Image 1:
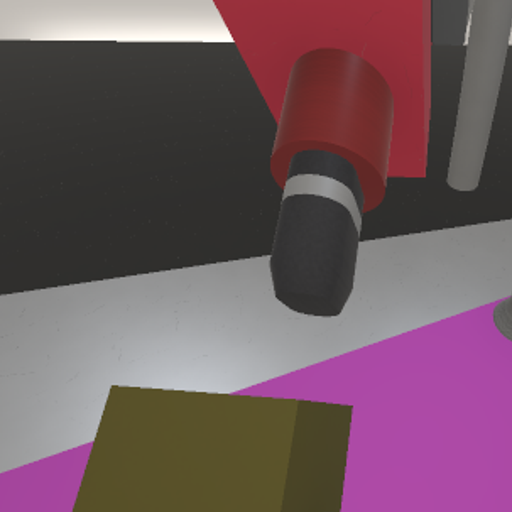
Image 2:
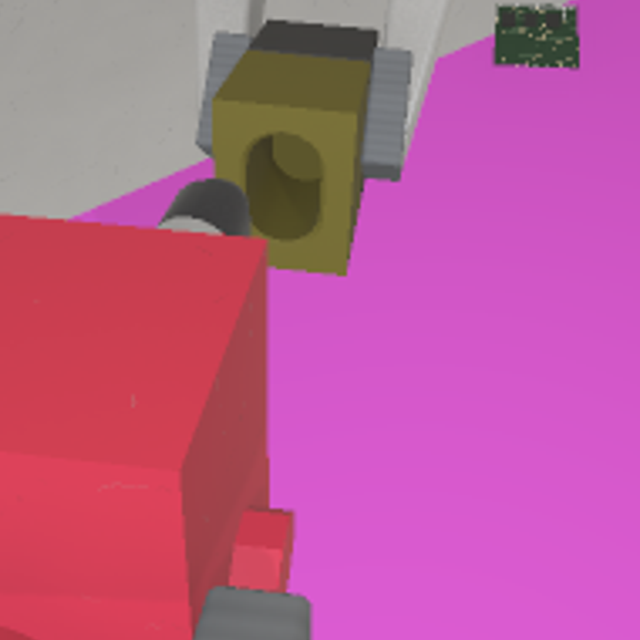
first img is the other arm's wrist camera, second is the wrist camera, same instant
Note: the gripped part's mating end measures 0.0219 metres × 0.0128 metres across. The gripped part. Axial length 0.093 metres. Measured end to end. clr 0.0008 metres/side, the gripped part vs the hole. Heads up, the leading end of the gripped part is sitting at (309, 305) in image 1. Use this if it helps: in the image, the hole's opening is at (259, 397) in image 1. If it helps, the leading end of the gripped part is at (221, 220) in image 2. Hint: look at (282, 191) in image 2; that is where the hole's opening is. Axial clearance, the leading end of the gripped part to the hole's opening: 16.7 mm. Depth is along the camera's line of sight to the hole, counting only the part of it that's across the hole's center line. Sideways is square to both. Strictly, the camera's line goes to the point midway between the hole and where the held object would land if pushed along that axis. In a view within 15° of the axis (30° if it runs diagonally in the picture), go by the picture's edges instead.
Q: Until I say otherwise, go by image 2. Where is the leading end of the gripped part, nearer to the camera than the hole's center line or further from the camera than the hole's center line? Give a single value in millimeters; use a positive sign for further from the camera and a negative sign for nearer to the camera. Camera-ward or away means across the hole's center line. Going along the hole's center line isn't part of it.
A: -0.2
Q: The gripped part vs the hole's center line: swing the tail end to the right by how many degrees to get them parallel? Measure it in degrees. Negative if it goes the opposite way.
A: 0
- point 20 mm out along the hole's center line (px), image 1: (279, 291)
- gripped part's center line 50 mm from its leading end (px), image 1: (344, 91)
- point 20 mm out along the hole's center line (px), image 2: (259, 250)
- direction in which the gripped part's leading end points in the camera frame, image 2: [0.09, -0.43, 0.90]
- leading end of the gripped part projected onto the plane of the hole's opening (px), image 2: (243, 174)
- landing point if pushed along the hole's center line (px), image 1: (294, 400)
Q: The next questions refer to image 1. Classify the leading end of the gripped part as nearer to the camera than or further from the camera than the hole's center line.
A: nearer
